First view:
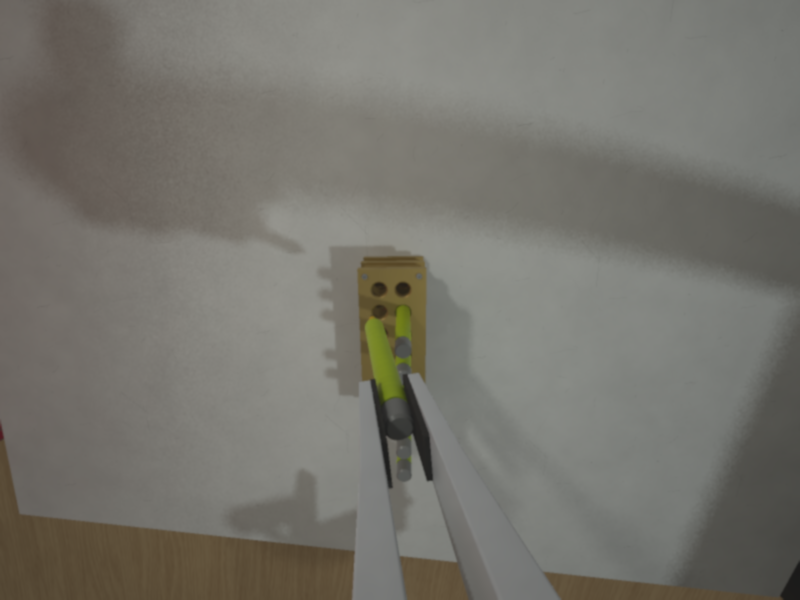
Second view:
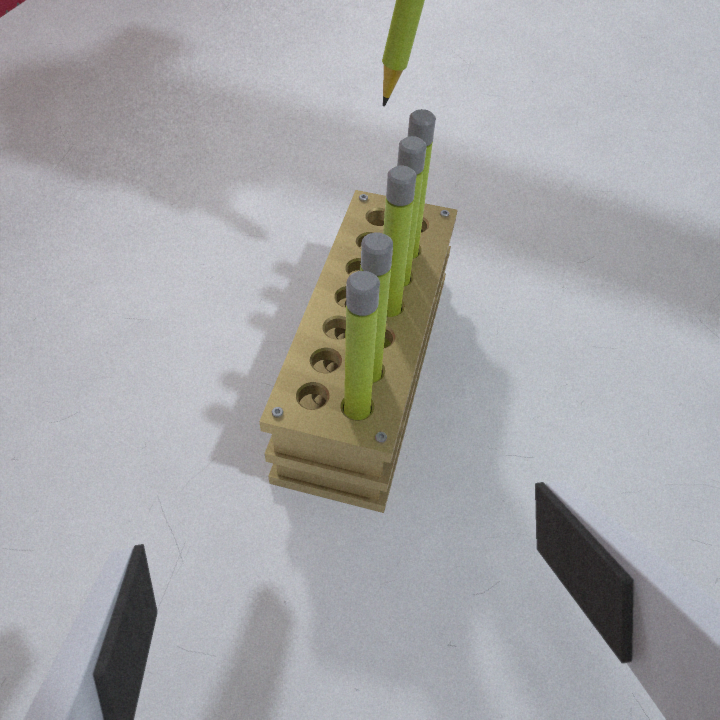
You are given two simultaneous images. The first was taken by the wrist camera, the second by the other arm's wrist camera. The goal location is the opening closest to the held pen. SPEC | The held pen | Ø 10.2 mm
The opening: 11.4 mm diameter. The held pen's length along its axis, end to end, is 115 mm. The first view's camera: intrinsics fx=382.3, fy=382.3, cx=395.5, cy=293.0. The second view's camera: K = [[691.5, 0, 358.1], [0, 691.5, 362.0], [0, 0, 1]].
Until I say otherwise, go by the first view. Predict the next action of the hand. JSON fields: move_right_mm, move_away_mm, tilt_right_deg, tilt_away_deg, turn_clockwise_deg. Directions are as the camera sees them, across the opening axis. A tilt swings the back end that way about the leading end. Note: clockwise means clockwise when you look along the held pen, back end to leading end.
{"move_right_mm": 1.2, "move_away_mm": 0.1, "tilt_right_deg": -9, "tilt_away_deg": 3, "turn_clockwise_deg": 0}
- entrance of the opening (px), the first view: (379, 290)
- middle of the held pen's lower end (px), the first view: (371, 316)
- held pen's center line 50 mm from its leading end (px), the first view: (379, 348)
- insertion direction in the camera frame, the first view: [0.02, -0.28, 0.96]
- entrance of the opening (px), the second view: (379, 216)
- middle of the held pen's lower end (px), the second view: (383, 105)
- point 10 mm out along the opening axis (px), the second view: (380, 200)
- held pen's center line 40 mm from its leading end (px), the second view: (407, 12)
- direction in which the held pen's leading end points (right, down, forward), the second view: [-0.19, 0.57, 0.80]
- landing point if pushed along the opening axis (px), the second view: (376, 215)
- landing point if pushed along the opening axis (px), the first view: (377, 289)
